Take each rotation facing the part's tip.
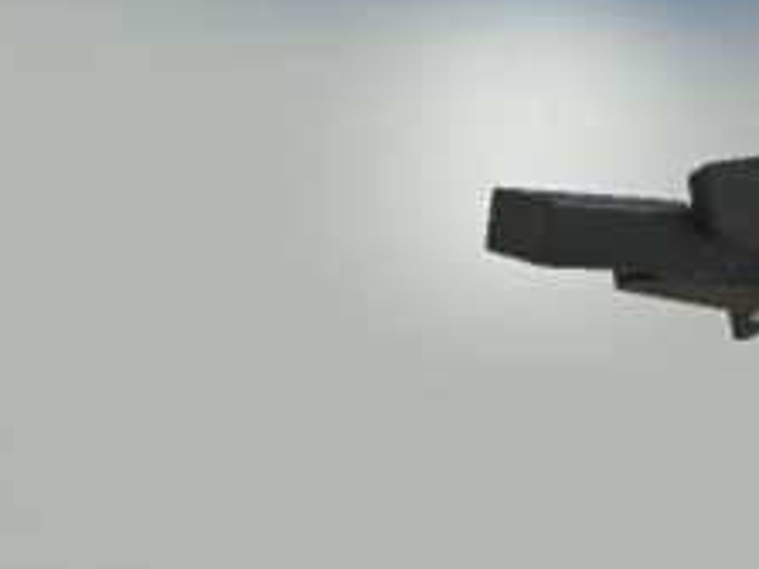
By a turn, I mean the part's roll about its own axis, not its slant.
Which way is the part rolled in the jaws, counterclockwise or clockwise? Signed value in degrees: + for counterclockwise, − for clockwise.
-26.8

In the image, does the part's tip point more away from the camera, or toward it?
Toward
